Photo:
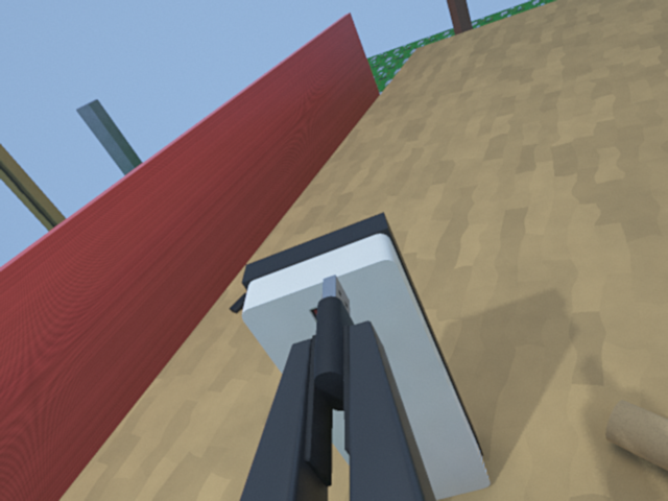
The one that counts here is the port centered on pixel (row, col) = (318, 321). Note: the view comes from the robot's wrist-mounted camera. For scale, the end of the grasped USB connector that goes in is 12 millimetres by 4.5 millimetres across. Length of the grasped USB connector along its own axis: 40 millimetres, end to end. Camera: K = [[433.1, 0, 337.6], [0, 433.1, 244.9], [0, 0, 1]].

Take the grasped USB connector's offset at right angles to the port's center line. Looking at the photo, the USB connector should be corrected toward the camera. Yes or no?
No
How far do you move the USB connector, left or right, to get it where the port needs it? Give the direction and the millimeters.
6 mm left
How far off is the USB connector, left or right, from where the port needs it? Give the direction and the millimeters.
6 mm right
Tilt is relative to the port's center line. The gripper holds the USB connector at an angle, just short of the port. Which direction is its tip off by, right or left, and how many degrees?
Right, 1.8 degrees
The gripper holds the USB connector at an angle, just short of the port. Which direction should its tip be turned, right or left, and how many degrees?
Left, 1.8 degrees
